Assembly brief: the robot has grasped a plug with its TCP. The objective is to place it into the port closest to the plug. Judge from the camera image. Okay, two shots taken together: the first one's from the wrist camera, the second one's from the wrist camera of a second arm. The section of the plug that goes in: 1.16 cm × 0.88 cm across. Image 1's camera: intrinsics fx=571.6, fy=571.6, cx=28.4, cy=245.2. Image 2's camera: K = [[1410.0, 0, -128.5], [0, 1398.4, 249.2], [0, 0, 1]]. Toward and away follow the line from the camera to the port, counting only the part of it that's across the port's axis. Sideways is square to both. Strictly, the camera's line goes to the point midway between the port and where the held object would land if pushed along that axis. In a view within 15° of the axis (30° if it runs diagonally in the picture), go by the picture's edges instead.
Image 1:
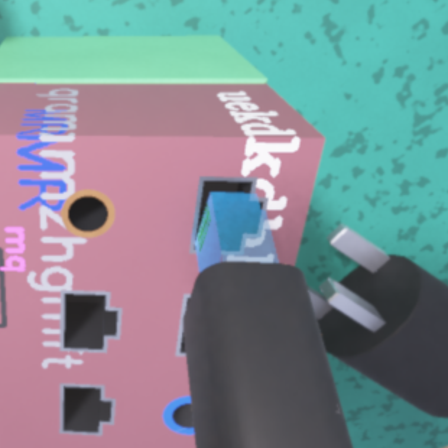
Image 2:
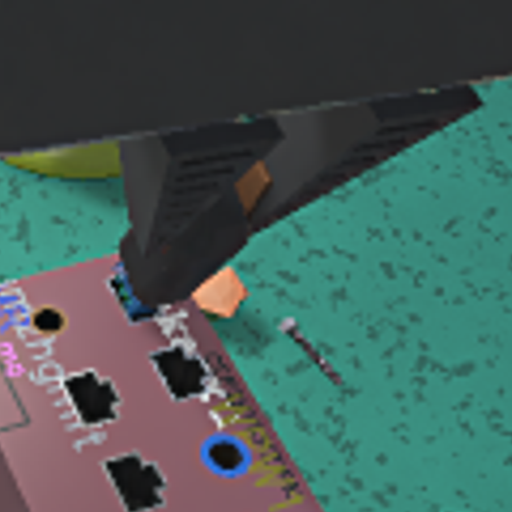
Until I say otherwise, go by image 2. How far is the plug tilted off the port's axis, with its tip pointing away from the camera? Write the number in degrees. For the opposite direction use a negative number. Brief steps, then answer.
Tip at [133, 289]
50 mm back along its center line: [211, 209]
If it were straight, that would be at [174, 135]
The difference has a component of 51.4 px towards the camera
At about 3.68 px/mm, that's 51.4 / 3.68 = 14.0 mm
Its back end leans asin(14.0 / 50) = 16° that way, so its tip points away from the camera
So: 16
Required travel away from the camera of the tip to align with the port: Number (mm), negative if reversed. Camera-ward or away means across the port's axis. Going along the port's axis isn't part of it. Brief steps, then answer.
Image 2: tip at [133, 289], port at [134, 297]
Image 1: tip at [224, 218], port at [222, 216]
Let g be the gap along the axis, d the offset away from image 2's camera, and s the offset to the right in image 2
s ≈ -0.6 mm
In image 2 it looks 1.7 mm out along the axis: 0.63 g + 0.78 d = 1.7
In image 1 it looks 0.3 mm out along the axis: 0.49 g - 0.37 d + 0.79 s = 0.3
Solving: g = 2.0 mm, d = 0.6 mm
So: -0.6
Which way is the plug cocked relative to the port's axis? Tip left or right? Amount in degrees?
Left, 12°
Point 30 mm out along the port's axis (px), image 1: [275, 336]
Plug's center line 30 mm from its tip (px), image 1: [258, 400]
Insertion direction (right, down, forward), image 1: [0.09, -0.49, 0.87]
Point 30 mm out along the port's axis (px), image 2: [158, 211]
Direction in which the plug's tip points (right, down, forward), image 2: [-0.12, 0.34, 0.93]
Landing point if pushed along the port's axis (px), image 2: [132, 295]
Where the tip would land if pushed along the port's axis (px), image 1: [221, 212]
